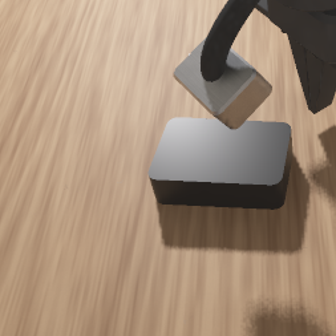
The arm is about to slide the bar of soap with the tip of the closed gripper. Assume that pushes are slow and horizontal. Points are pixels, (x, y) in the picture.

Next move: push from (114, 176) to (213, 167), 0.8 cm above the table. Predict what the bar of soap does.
It slides along with almost no turn.
